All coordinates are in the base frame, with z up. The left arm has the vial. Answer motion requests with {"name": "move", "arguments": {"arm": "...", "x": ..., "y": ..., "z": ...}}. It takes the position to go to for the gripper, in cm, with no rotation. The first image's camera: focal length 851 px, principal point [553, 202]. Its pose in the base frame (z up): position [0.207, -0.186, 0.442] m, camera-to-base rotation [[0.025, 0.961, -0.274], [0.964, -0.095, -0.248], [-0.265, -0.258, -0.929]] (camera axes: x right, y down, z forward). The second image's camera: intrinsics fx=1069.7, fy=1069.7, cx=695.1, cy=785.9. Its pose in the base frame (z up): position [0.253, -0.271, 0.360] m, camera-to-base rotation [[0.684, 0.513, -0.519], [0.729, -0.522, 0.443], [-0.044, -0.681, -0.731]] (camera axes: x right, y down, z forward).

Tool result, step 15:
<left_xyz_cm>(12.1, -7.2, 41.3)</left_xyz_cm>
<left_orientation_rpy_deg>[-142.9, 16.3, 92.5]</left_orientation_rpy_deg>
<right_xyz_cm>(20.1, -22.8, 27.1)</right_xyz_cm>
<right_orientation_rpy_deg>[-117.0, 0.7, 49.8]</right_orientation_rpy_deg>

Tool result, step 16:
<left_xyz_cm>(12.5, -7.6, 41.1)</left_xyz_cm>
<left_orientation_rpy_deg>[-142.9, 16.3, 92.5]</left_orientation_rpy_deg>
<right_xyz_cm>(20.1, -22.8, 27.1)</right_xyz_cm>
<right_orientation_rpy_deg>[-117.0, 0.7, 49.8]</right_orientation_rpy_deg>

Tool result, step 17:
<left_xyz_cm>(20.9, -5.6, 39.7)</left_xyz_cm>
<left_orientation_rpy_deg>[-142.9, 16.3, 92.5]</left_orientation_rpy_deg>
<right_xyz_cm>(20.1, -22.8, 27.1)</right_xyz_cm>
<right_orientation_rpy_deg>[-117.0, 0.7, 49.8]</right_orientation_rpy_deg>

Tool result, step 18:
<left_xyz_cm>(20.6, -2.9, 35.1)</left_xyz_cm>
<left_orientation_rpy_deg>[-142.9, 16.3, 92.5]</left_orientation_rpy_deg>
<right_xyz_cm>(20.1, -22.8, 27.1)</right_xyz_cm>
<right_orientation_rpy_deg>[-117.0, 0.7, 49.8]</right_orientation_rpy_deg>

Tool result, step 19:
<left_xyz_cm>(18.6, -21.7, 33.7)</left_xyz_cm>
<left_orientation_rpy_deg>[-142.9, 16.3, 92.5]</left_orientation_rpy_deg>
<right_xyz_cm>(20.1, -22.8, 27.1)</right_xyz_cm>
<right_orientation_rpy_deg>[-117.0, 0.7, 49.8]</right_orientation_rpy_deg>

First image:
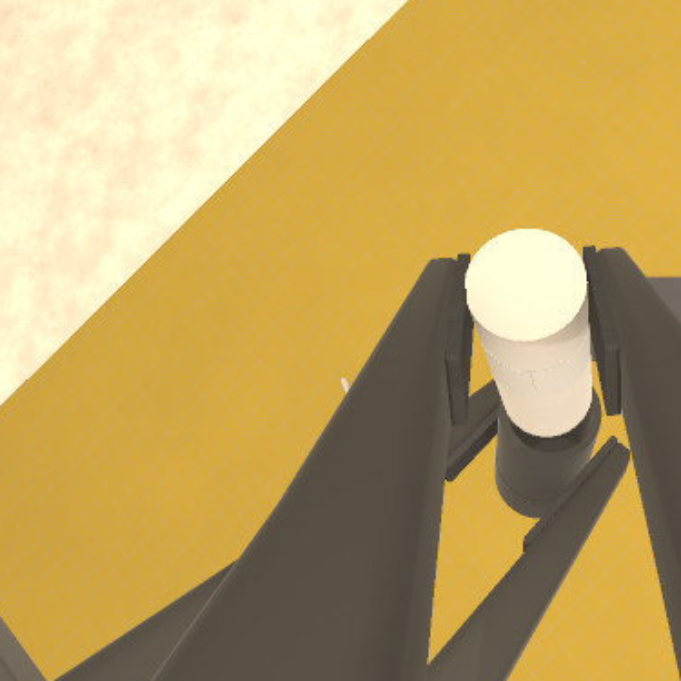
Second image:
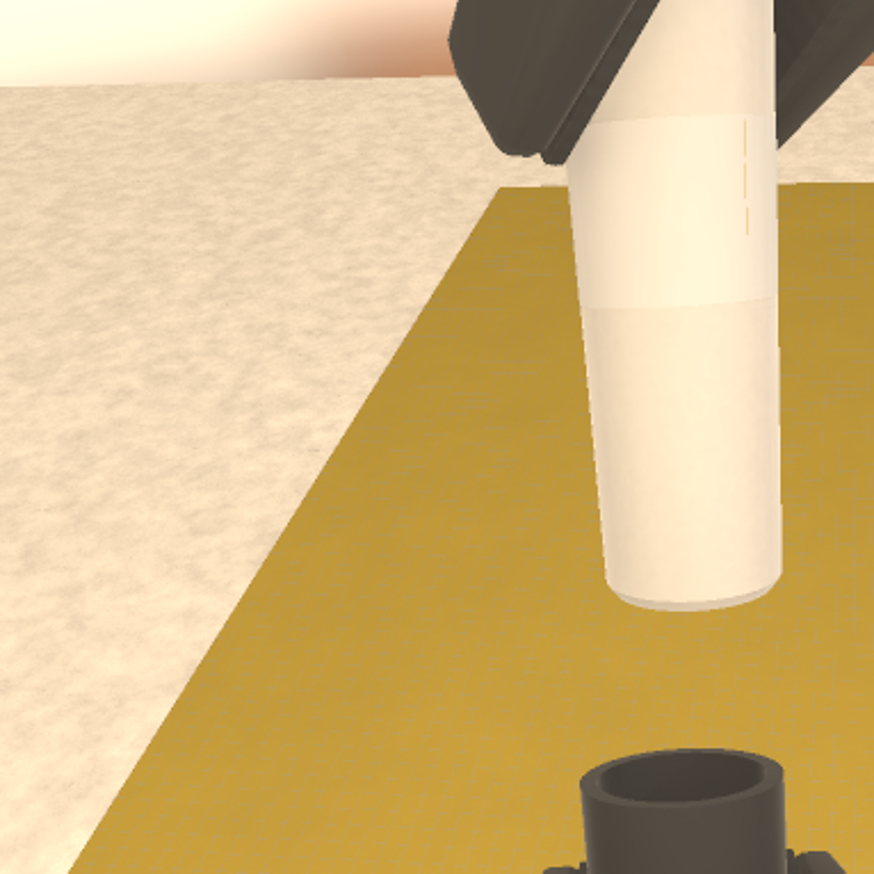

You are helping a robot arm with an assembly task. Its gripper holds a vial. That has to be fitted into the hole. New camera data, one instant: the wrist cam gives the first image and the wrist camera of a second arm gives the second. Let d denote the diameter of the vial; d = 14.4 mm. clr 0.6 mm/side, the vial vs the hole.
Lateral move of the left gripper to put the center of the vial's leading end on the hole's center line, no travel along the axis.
{"name": "move", "arguments": {"arm": "left", "x": 18.1, "y": -21.6, "z": 33.5}}
